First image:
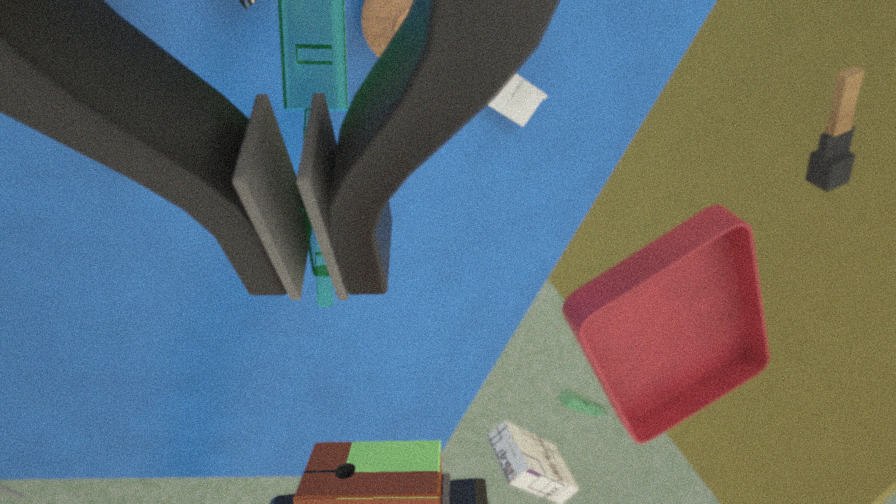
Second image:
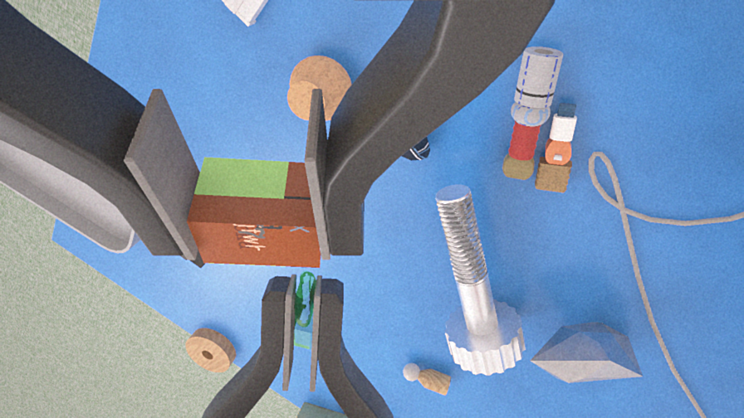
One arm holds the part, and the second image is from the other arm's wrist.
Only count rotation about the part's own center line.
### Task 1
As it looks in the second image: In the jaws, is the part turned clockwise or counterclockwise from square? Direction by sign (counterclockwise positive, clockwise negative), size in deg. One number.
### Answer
-12
